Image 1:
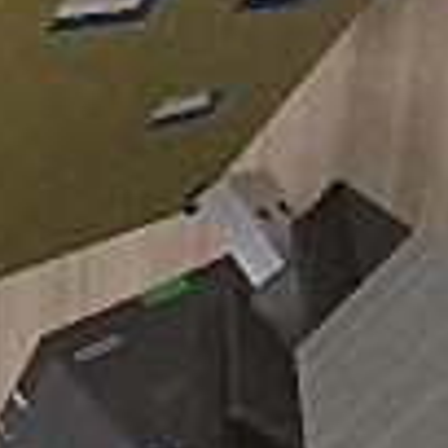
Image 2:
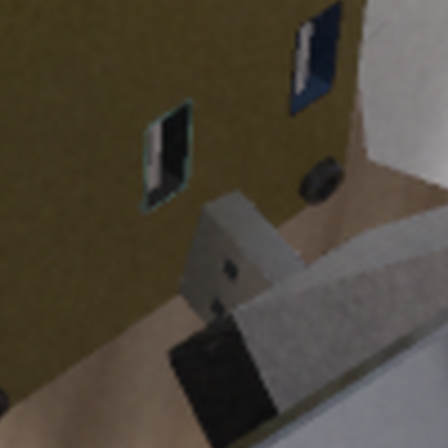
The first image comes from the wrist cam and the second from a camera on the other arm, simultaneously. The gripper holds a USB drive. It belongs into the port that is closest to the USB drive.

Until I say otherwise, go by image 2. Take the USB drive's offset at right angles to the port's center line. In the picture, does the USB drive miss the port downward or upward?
It misses downward in the picture.
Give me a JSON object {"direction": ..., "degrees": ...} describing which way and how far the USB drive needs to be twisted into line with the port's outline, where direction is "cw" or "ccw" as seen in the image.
{"direction": "ccw", "degrees": 12}
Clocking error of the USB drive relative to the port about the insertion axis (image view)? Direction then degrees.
CW 12 deg
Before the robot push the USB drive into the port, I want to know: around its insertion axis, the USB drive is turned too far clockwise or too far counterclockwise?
Too far clockwise
